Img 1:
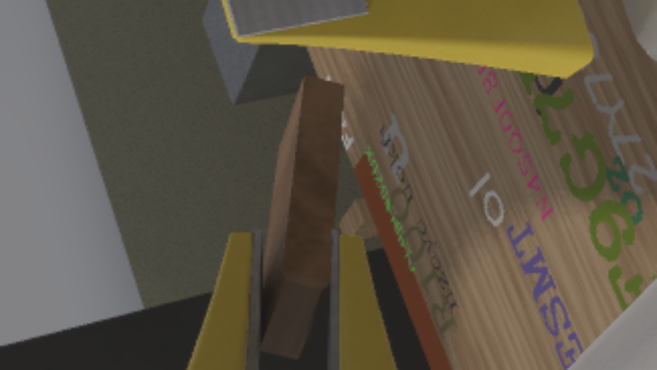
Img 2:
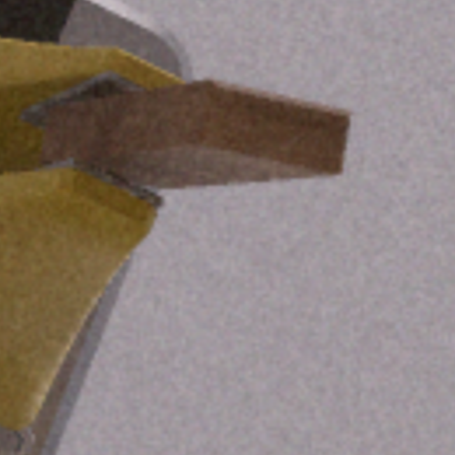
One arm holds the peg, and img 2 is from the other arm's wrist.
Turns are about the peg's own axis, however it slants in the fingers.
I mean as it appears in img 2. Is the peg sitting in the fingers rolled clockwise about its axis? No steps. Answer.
no
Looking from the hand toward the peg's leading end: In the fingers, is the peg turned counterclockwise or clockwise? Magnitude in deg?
14 degrees clockwise
